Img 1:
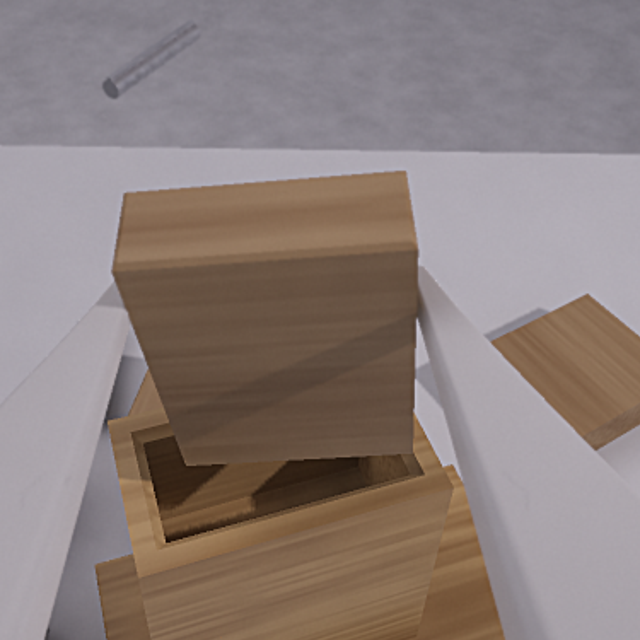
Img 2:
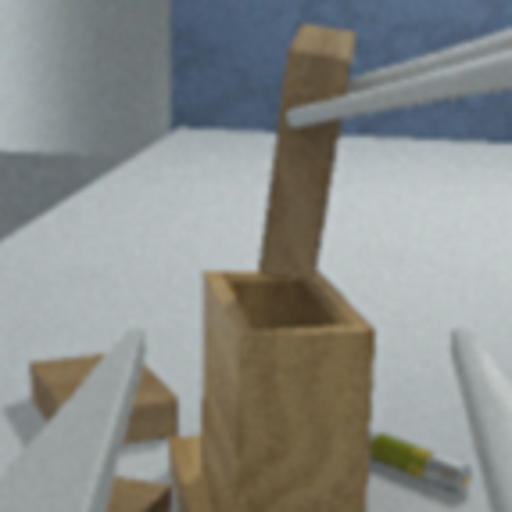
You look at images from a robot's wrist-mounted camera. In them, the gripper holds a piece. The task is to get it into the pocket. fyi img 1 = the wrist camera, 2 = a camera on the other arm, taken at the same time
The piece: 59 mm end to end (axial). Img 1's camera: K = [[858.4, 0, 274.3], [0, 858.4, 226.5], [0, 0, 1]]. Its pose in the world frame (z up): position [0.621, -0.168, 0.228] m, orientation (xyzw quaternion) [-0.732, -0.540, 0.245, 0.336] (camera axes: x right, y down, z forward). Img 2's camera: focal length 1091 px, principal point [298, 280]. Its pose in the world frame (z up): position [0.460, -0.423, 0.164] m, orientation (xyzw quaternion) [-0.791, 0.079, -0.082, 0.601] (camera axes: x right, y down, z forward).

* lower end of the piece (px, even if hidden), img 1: [297, 425]
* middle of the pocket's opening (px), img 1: [274, 453]
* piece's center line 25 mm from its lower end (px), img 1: [285, 351]
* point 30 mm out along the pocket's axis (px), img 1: [275, 355]
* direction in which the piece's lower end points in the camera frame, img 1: [0.10, 0.67, 0.73]
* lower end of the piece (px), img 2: [292, 251]
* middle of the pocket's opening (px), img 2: [282, 298]
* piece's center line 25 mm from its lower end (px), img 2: [305, 165]
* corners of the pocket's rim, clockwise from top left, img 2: [226, 275], [302, 273], [346, 323], [258, 327]
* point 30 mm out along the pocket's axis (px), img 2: [286, 191]
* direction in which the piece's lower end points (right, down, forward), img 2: [-0.14, 0.92, 0.37]
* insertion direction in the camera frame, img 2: [-0.04, 0.96, 0.26]
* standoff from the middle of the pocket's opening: 12 mm
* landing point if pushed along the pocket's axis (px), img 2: [291, 294]
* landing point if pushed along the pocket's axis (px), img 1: [296, 462]
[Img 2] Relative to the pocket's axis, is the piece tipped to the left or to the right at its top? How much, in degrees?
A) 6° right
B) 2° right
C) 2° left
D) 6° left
A
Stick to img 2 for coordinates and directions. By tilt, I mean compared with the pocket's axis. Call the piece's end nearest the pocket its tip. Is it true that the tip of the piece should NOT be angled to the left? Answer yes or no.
yes
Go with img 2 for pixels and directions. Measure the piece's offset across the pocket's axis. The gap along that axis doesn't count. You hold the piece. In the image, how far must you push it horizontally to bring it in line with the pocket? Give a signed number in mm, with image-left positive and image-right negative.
+2 mm
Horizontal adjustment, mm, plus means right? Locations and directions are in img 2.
-2 mm
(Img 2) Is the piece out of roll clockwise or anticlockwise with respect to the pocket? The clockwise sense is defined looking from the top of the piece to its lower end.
clockwise
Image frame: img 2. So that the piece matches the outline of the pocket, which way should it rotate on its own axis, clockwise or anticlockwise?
anticlockwise
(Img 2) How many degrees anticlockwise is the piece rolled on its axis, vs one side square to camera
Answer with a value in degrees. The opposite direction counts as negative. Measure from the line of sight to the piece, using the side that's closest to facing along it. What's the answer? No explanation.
-2
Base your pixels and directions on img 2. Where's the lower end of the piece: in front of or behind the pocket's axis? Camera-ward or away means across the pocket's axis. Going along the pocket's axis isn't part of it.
behind
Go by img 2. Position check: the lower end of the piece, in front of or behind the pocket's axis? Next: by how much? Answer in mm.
behind, 4 mm
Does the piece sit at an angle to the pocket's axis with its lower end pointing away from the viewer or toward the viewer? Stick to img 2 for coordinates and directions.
away
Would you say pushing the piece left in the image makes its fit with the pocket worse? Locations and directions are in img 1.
No
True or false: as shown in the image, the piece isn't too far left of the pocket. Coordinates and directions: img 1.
True
